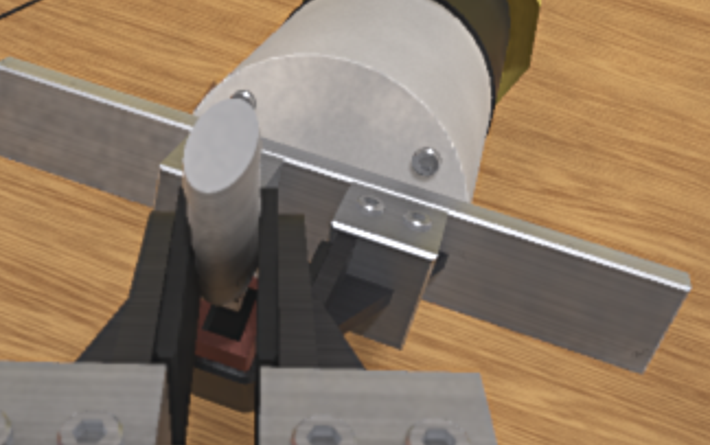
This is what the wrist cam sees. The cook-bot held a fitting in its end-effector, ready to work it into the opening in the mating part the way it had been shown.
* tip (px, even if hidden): (230, 281)
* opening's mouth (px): (230, 309)
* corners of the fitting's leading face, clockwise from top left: (222, 253), (255, 264), (237, 310), (204, 298)
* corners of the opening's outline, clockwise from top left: (221, 277), (259, 290), (239, 342), (201, 329)
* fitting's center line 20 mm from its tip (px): (225, 202)
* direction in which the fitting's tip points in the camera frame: [0.01, 0.41, 0.91]
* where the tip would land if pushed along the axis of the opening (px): (231, 308)
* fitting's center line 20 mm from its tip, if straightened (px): (225, 204)
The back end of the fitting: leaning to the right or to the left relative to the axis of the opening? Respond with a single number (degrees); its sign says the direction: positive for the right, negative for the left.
0
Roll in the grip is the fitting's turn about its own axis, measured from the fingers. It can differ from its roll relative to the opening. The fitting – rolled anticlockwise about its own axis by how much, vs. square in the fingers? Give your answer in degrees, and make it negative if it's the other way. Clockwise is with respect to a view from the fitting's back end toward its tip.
-18
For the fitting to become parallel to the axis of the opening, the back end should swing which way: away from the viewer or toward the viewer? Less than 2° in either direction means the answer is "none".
none
